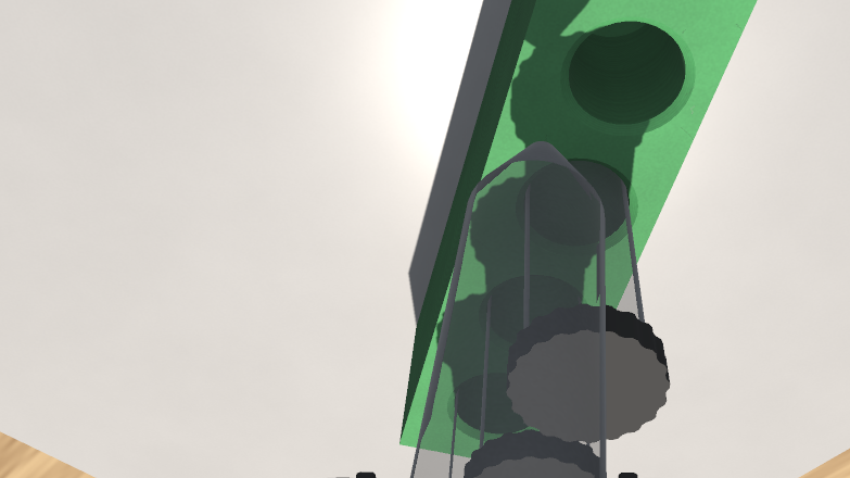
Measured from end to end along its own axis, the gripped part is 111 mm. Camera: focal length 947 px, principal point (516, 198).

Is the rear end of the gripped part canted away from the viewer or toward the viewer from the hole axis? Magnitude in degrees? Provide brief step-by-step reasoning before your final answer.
If it were straight, the gripped part would be seen about 33° from end-on
It's seen about 31° from end-on
Its rear end leans 33 - 31 = 2° toward the viewer, so its leading end points away from the viewer
Answer: 2° toward
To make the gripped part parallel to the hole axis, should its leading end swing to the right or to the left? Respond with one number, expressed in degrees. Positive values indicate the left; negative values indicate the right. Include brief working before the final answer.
Leading end at (541, 154)
50 mm back along its center line: (526, 307)
If it were straight, that would be at (543, 316)
The difference has a component of 16.1 px to the left
At about 5.87 px/mm, that's 16.1 / 5.87 = 2.7 mm
Its rear end leans asin(2.7 / 50) = 3° that way, so its leading end points to the right
Answer: 3
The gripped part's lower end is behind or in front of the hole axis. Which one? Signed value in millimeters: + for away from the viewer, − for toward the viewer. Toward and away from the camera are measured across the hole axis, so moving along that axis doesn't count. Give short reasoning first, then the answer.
Leading end at (541, 154), hole at (627, 78)
Gap along the axis ≈ 27.1 mm
Pushed straight in, it lands at (540, 91)
Its miss has a component of 4.3 px away from the viewer
Scale that way ≈ 3.73 px/mm
Offset = 4.3 / 3.73 = 1.2 mm
Answer: 1.2
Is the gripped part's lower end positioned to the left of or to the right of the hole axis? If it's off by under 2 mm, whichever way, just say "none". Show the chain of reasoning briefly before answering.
Leading end at (541, 154), hole at (627, 78)
Gap along the axis ≈ 27.1 mm
Pushed straight in, it lands at (540, 91)
Its miss has a component of 87.5 px to the left
Scale that way ≈ 4.27 px/mm
Offset = 87.5 / 4.27 = 20.5 mm
Answer: left
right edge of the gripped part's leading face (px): (557, 153)
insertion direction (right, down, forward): [0.01, -0.59, 0.81]
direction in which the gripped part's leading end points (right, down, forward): [0.07, -0.55, 0.83]
